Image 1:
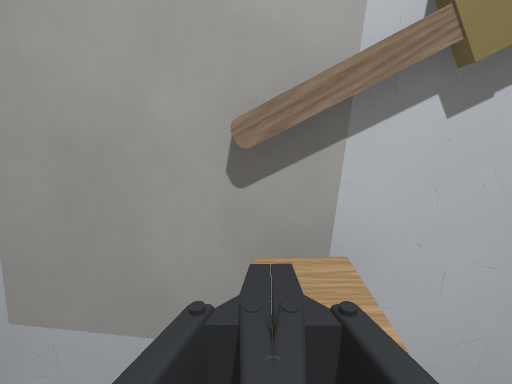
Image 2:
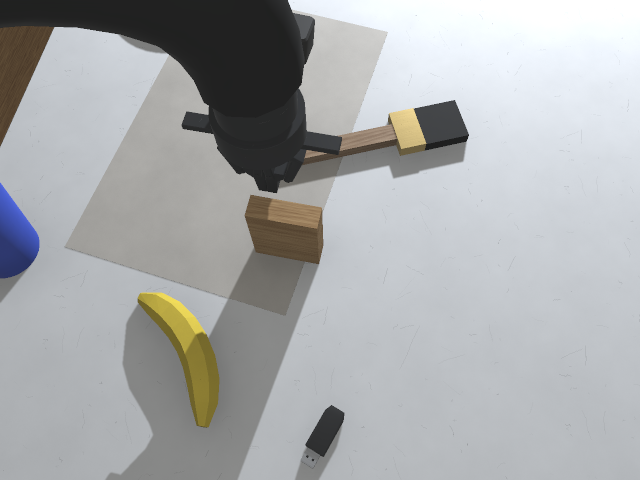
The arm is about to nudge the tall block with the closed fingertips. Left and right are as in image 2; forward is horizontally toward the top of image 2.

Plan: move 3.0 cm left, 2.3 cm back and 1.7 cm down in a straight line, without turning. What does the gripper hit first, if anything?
The tall block
